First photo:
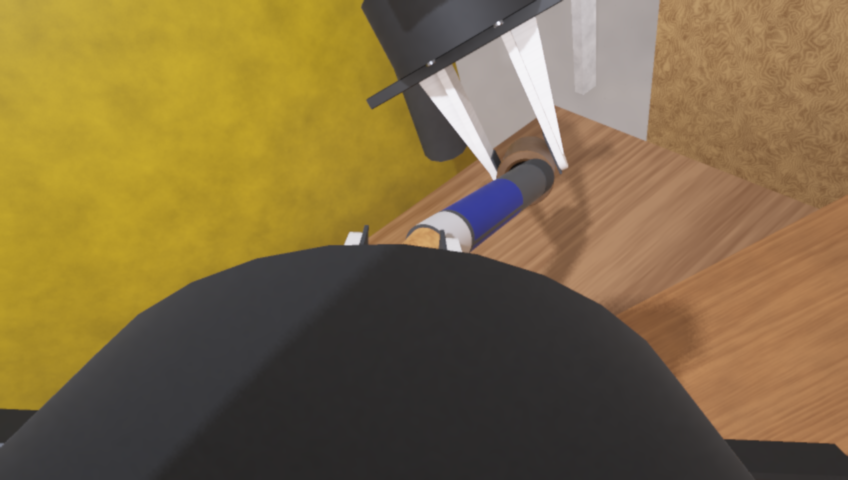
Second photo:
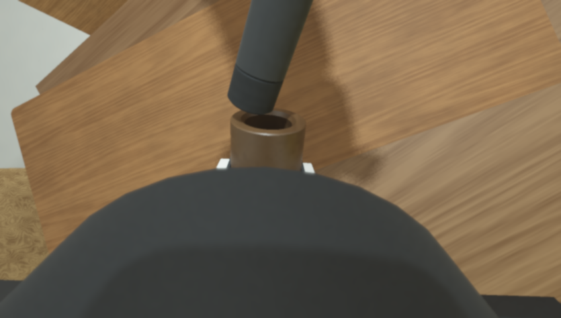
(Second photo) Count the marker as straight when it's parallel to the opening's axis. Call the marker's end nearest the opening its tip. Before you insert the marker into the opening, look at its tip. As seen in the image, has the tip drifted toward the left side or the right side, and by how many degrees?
The left side, 15 degrees
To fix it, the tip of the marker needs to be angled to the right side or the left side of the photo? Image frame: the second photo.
It needs to be angled to the right side.
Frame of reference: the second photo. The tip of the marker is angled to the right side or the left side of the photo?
It is angled to the left side.
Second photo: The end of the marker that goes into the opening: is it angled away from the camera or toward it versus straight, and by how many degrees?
Away from the camera, 9°
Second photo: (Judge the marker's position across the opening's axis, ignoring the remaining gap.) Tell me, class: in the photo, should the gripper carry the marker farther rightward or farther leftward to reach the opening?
It should carry it farther rightward.
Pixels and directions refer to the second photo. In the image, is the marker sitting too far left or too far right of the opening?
Left
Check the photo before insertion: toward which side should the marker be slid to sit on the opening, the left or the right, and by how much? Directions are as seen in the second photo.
The right, 7 mm
